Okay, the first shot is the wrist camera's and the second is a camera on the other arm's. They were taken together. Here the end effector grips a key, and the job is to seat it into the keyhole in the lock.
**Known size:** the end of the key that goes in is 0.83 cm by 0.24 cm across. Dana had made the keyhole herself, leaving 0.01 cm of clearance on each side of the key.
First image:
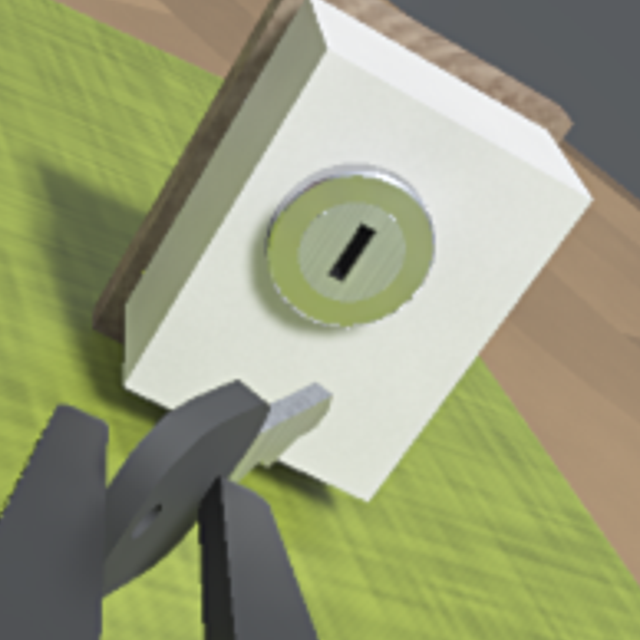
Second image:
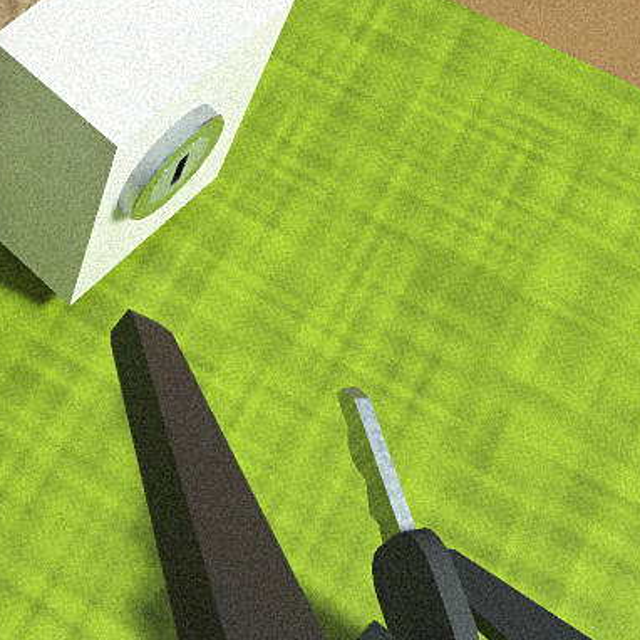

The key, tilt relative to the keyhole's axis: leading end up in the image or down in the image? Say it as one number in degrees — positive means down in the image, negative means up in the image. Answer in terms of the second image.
-28
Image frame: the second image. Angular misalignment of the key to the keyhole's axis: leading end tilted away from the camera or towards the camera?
Away
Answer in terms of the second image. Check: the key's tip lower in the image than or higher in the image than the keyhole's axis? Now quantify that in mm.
Lower, 9.1 mm
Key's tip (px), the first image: (314, 411)
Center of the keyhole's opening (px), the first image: (351, 253)
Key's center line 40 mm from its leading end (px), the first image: (136, 506)
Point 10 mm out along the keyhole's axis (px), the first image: (360, 284)
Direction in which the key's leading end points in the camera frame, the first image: [0.46, -0.26, 0.85]
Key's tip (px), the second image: (346, 390)
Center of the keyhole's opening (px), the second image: (179, 170)
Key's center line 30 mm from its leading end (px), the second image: (412, 579)
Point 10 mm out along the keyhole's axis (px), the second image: (224, 208)
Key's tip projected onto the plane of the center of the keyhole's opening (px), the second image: (141, 210)
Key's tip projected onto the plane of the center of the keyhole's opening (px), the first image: (284, 250)
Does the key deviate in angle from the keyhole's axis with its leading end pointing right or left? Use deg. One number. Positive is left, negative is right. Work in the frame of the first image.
-23
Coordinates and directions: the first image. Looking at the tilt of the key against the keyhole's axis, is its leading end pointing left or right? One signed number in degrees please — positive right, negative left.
23
